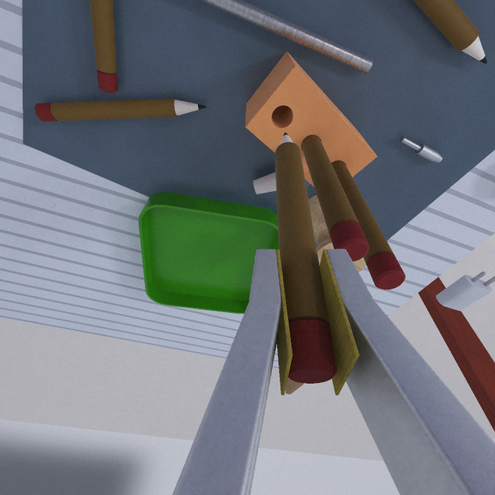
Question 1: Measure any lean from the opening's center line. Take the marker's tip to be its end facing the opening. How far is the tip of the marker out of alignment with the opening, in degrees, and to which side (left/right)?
3 degrees, right
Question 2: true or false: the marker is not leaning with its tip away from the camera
true
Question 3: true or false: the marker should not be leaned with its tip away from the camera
false
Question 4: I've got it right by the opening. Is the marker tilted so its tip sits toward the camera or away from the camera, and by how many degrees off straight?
Tip toward the camera, 4°
